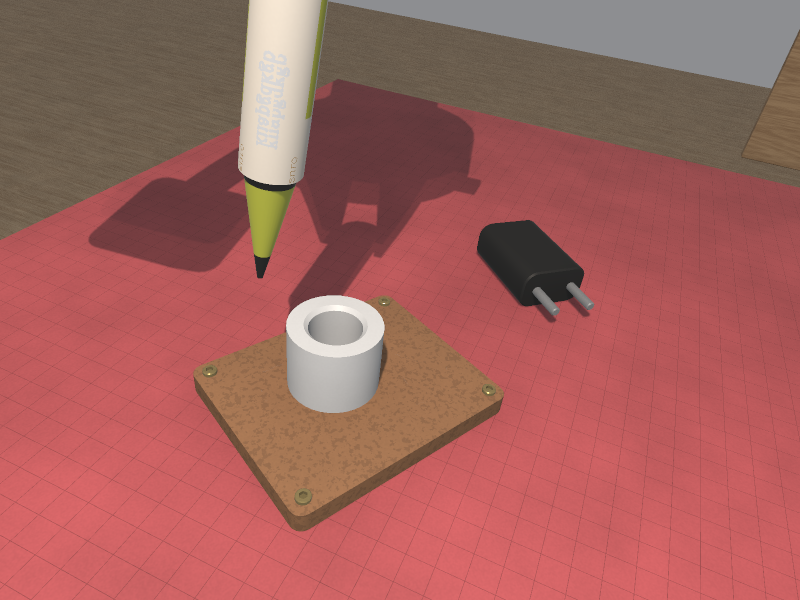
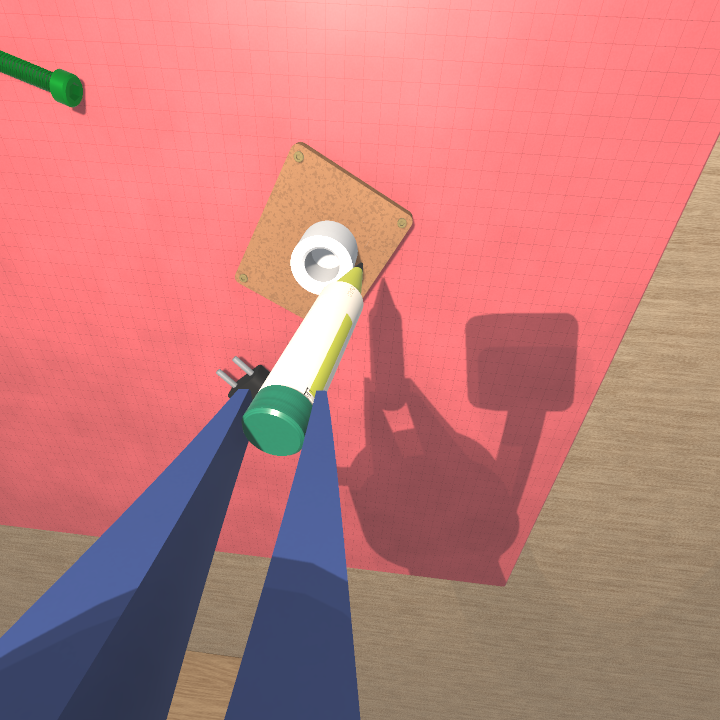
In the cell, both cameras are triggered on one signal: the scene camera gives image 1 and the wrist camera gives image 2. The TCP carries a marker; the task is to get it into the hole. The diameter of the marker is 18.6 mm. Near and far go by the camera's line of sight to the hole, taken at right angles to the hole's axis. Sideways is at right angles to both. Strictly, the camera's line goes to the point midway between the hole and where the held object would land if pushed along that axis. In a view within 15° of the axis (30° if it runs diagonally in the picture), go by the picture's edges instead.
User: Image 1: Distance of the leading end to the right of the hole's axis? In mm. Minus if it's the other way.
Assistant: -25

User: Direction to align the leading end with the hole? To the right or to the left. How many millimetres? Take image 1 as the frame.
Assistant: right, 25 mm

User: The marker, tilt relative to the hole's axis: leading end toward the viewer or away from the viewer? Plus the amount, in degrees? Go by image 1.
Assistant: away, 1.2 degrees

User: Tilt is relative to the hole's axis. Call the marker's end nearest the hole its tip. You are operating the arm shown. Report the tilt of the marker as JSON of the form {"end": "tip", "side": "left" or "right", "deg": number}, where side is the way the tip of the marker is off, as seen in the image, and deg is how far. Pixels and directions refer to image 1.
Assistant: {"end": "tip", "side": "left", "deg": 7.1}

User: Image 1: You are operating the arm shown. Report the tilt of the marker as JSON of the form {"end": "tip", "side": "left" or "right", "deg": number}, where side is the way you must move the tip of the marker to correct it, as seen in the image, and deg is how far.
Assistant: {"end": "tip", "side": "right", "deg": 7.1}

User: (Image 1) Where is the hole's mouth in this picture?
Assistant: (335, 324)

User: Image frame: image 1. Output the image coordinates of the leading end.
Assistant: (260, 277)

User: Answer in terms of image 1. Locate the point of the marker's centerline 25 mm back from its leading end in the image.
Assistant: (267, 209)

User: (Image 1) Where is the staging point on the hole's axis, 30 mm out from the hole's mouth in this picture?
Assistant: (339, 250)

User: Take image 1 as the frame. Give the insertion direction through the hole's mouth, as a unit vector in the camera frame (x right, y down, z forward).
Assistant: [-0.10, 0.80, 0.59]

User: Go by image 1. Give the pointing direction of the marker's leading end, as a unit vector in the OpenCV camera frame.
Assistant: [-0.22, 0.78, 0.58]

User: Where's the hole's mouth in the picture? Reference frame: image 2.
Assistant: (321, 266)

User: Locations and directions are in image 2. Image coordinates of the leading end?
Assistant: (361, 264)

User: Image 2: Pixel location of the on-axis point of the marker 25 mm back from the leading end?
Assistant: (349, 287)

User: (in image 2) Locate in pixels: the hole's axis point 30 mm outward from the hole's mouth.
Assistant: (310, 290)

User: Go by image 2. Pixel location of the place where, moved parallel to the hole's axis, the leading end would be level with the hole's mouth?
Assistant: (364, 251)

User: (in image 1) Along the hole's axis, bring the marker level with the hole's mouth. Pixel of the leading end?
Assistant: (262, 319)
